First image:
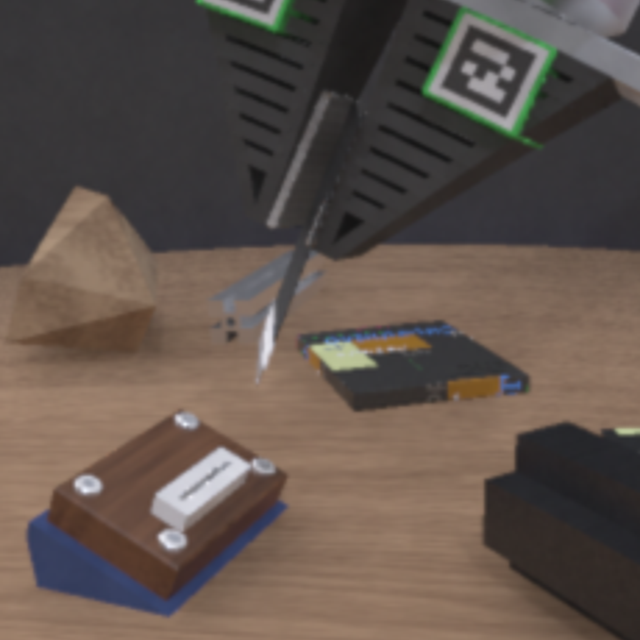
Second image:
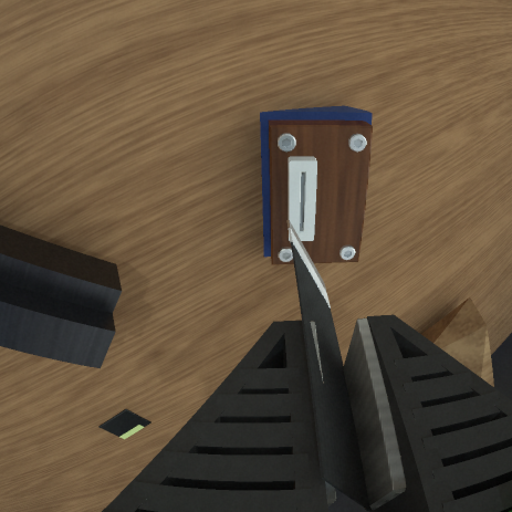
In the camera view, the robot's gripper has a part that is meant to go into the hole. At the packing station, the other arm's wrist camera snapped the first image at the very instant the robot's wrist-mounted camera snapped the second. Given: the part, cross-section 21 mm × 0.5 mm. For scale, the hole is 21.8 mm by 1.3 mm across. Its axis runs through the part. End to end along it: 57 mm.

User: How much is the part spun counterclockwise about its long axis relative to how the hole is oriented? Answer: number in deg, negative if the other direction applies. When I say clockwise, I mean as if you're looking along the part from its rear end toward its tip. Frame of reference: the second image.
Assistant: 27
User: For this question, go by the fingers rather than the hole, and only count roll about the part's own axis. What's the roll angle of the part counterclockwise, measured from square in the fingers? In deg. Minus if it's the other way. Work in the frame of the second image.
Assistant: 27
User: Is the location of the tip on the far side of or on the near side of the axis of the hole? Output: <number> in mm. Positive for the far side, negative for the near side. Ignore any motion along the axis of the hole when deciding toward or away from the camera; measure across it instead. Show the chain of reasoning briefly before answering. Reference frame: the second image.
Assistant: The second image: tip at (306, 253), hole at (302, 203)
The first image: tip at (259, 361), hole at (205, 479)
Let g be the gap along the axis, d the offset away from the second image's camera, and s the offset to the right in the second image
s ≈ -2.2 mm
In the second image it looks 12.0 mm out along the axis: 0.42 g + 0.91 d + 0.02 s = 12.0
In the first image it looks 27.0 mm out along the axis: 0.82 g + 0.57 d + 0.06 s = 27.0
Solving: g = 35.2 mm, d = -3.0 mm
Answer: -3.0
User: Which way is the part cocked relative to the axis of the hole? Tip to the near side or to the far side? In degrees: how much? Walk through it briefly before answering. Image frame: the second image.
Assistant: Tip at (306, 253)
50 mm back along its center line: (344, 451)
If it were straight, that would be at (344, 451)
The difference has a component of 0.0 px to the far side
At about 2.75 px/mm, that's 0.0 / 2.75 = 0.0 mm
Its rear end leans asin(0.0 / 50) = 0° that way
Answer: 0°
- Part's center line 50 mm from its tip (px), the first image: (344, 142)
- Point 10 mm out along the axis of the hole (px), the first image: (218, 445)
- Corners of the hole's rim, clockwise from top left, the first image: (178, 496), (226, 460), (230, 463), (183, 499)
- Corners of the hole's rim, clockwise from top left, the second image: (301, 172), (305, 172), (303, 231), (299, 231)
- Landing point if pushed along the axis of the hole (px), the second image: (294, 196)
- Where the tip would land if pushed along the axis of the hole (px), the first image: (210, 490)
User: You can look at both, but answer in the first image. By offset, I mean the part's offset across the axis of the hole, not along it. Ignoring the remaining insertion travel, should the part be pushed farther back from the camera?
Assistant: Yes.
